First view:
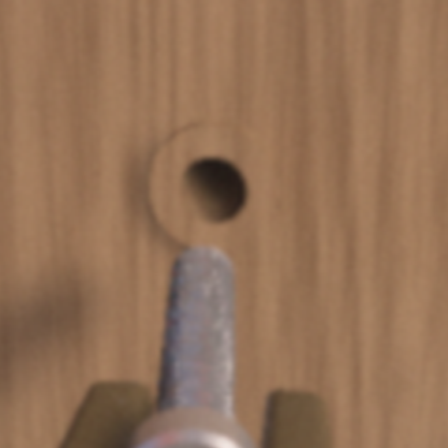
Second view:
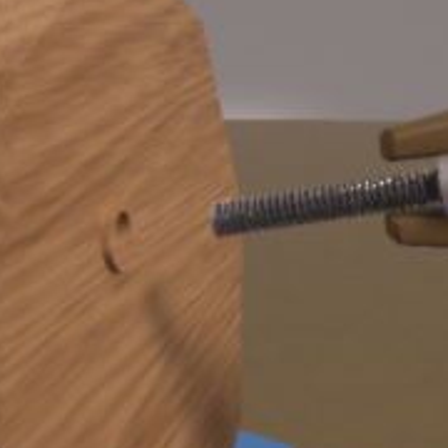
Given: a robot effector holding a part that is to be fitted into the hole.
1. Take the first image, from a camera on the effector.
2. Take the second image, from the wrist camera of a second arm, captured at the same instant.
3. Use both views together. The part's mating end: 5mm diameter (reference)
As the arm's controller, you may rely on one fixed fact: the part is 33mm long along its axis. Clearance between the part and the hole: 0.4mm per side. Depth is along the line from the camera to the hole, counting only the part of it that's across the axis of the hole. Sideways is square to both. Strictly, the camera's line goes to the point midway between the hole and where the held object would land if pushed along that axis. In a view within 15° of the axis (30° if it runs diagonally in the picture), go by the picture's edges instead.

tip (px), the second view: (214, 220)
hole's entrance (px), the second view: (123, 232)
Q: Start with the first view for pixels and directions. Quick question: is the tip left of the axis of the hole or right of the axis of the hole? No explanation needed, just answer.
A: right
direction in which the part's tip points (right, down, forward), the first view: [-0.06, -0.50, 0.87]
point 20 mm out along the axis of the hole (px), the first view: (179, 270)
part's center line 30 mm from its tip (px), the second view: (442, 186)
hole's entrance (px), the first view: (213, 190)
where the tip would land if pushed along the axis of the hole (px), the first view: (219, 228)
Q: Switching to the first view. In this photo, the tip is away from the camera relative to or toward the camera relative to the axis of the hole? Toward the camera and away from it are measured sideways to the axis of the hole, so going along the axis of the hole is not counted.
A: away
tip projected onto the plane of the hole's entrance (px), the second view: (131, 222)
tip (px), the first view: (202, 275)
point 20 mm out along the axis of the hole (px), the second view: (270, 228)
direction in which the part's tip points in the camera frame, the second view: [-0.96, 0.15, 0.25]
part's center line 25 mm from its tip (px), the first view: (193, 425)
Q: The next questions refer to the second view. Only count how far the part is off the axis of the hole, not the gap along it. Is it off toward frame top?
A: Yes
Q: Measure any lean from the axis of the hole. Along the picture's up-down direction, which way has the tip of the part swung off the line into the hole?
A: Downward
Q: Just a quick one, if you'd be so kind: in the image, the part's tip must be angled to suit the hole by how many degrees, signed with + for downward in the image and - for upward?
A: -6°
